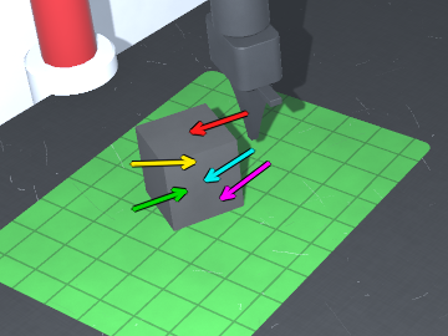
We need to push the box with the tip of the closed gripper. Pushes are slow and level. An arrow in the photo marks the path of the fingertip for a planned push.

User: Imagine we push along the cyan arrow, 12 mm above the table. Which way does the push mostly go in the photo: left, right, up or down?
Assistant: left

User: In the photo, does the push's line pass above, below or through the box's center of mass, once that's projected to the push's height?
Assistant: Through it

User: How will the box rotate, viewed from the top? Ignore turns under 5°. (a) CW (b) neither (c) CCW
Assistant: b
